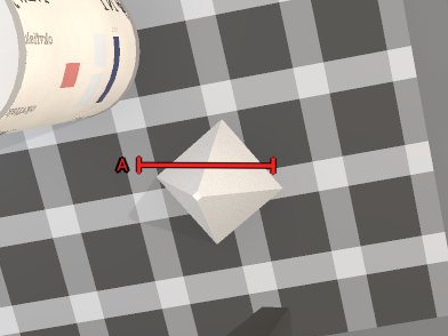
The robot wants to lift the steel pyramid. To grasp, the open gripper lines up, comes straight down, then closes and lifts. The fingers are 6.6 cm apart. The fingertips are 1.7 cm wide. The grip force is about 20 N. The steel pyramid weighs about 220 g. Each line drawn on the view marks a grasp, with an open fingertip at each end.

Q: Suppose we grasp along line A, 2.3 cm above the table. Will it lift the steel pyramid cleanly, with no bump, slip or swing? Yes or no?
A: No
